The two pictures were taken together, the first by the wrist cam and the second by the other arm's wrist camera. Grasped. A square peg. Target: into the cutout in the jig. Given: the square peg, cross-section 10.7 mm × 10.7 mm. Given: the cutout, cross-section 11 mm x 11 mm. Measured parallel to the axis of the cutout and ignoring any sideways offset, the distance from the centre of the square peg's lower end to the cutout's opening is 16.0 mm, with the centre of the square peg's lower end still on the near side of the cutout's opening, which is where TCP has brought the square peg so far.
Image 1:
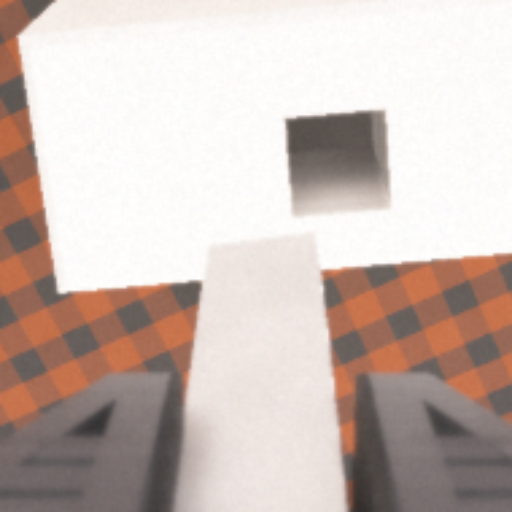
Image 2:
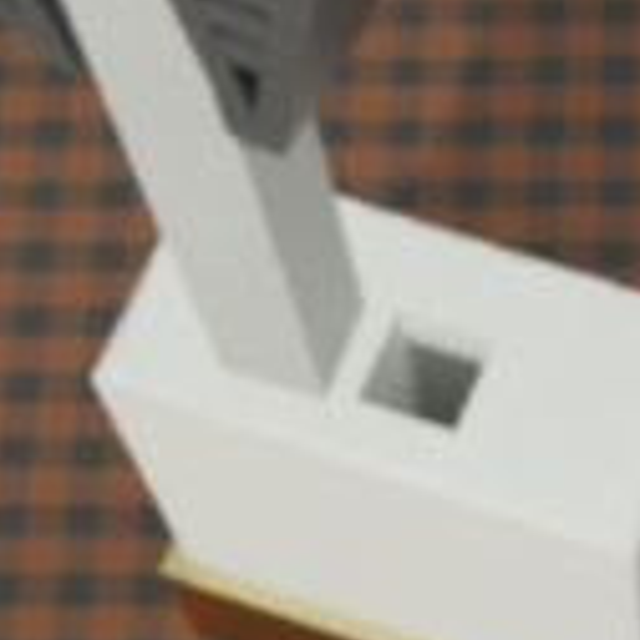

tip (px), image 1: [269, 288]
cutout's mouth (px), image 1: [338, 164]
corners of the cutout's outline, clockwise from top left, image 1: [283, 117], [386, 108], [392, 209], [291, 218]
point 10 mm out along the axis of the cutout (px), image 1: [342, 186]
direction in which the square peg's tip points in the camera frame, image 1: [0.00, -0.41, 0.91]
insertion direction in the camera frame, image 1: [0.00, -0.41, 0.91]
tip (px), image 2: [294, 339]
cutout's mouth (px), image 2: [426, 371]
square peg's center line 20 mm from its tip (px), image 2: [256, 231]
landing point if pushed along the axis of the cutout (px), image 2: [320, 413]
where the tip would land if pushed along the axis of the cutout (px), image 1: [269, 244]
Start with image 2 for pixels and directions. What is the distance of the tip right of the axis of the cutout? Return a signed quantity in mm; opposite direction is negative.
-11.5
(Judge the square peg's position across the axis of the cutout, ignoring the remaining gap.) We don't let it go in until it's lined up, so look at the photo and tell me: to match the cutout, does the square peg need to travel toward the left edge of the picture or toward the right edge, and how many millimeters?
Toward the right edge, 11.5 mm
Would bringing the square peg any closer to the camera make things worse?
Yes
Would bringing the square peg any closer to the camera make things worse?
Yes
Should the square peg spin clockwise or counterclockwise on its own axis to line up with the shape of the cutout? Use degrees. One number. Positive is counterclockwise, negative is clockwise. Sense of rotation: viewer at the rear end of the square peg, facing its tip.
-2.4
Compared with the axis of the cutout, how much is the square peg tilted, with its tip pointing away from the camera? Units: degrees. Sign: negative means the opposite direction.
0.0
